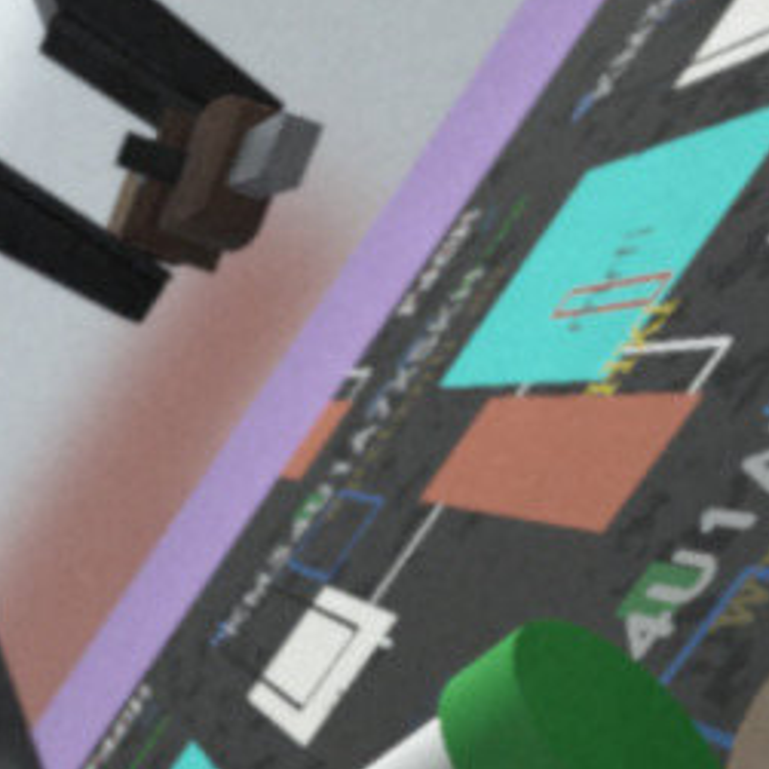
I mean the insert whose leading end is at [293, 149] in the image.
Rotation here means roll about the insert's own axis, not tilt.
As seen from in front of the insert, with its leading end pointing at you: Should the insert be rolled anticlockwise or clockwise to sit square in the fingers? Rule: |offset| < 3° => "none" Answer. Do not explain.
Clockwise
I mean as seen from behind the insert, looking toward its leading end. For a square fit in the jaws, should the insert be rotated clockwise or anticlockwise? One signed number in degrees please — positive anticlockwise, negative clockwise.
13
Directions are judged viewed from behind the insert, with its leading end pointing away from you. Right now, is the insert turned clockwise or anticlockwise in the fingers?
Clockwise
